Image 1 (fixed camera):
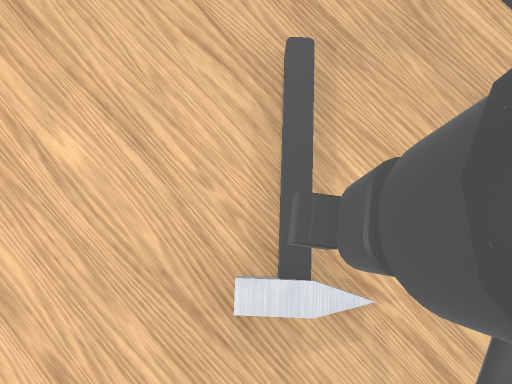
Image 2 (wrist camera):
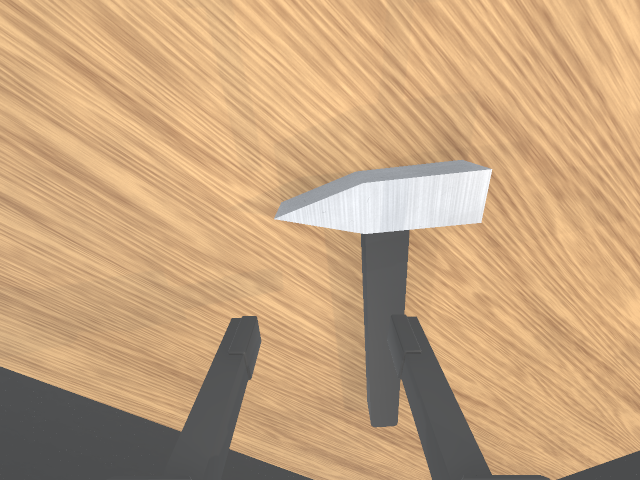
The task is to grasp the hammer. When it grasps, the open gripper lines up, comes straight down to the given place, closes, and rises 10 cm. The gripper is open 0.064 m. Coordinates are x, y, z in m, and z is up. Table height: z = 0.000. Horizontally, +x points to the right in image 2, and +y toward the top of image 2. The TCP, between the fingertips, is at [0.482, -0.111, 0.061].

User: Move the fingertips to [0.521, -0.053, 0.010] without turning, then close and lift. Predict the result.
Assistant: A finger hits the hammer on the way in.

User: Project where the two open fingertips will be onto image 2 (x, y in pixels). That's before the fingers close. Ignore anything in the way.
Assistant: [334, 186] and [446, 185]

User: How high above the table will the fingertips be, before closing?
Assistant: 0.010 m
